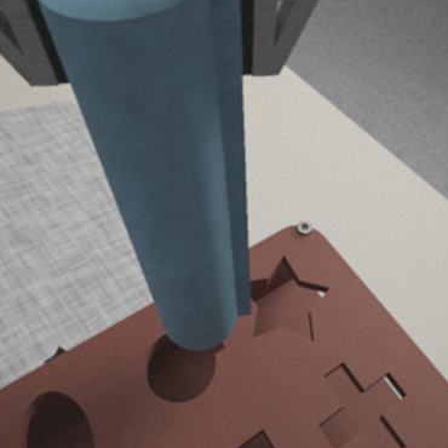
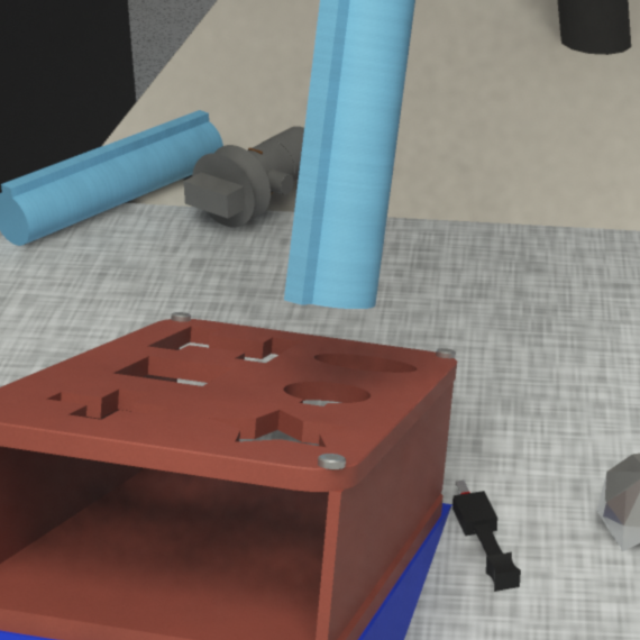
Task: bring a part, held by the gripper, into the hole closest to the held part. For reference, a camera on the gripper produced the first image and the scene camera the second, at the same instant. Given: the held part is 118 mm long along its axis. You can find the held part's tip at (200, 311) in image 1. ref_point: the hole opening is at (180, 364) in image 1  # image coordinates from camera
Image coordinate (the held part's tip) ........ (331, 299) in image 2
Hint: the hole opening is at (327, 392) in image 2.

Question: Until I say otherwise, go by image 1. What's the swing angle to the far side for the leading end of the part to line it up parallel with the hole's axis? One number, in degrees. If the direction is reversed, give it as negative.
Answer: 1
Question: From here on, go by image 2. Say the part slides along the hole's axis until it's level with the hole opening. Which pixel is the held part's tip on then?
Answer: (322, 401)
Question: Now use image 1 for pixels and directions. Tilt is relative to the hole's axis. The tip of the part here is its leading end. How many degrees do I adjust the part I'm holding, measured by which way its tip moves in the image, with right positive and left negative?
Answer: -2°
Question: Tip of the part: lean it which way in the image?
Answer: Left
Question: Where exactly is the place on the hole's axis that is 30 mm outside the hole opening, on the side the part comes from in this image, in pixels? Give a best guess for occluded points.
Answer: (171, 334)
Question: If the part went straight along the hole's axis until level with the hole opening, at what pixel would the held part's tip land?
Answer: (204, 343)
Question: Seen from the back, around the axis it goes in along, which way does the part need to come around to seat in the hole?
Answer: Counterclockwise
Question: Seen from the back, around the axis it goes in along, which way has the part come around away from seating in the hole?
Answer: Clockwise
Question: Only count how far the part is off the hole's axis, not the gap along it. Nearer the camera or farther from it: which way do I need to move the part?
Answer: Nearer the camera.
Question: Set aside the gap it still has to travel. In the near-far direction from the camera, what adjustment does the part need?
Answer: Move it nearer the camera.
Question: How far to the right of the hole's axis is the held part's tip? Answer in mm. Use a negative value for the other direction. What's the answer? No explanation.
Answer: 10.1
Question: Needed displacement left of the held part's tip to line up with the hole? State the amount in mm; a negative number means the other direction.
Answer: 10.1
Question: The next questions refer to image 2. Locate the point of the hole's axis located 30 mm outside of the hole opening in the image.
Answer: (336, 291)
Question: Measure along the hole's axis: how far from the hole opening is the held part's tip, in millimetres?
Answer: 29.4 mm
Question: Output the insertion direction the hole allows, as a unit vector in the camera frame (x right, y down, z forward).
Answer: [-0.11, 0.98, 0.18]
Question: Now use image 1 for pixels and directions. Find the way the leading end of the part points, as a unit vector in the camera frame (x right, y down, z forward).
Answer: [0.03, 0.65, 0.76]
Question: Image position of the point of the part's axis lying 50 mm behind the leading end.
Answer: (181, 228)
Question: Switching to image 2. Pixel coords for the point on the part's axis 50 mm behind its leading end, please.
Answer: (354, 122)
